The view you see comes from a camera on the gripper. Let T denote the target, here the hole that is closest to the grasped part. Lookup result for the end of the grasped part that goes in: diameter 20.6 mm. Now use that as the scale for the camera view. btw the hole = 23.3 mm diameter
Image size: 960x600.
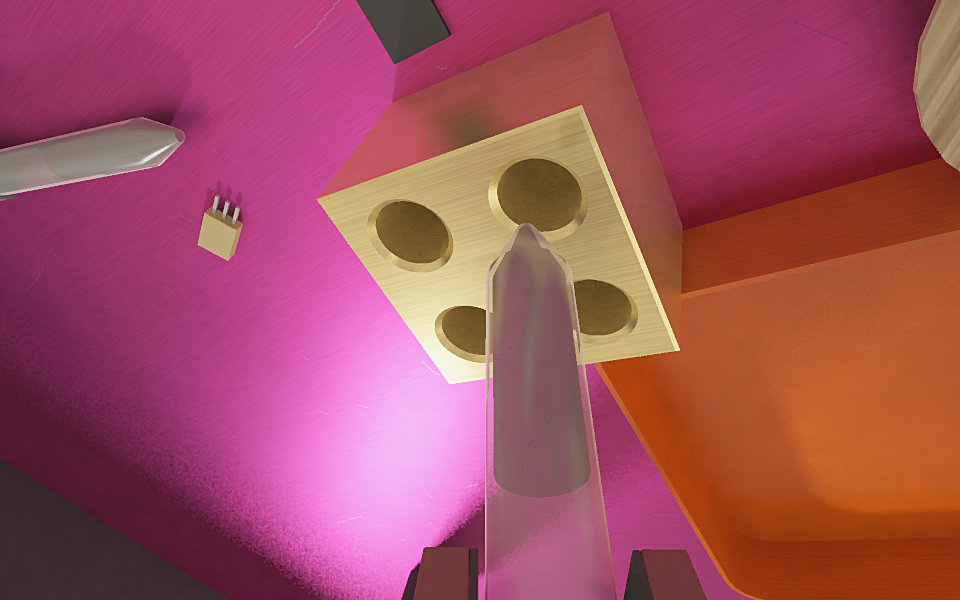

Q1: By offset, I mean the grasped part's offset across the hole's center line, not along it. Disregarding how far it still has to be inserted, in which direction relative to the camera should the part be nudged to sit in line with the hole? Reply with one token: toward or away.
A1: toward
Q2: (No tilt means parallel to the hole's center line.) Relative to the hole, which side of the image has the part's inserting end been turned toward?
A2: Left
